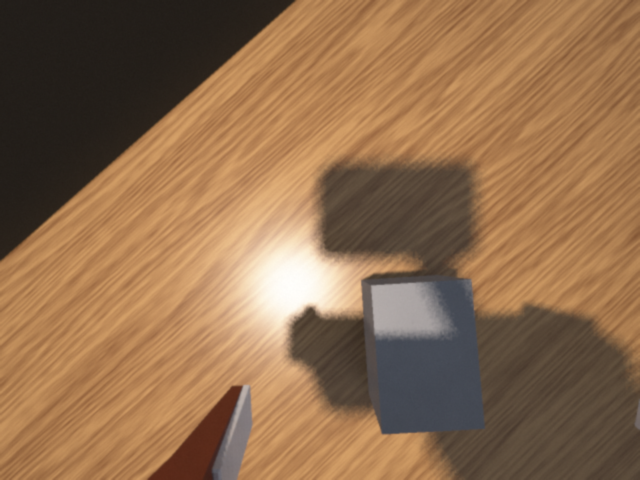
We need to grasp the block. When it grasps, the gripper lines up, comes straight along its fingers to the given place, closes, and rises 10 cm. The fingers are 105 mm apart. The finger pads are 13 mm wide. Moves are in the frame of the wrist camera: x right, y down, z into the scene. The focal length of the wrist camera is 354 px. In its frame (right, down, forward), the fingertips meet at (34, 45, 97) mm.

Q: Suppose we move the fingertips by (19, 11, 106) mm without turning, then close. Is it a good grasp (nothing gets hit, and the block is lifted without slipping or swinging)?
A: Yes

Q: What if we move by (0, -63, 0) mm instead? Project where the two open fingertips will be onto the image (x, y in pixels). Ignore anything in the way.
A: (251, 176) and (637, 172)
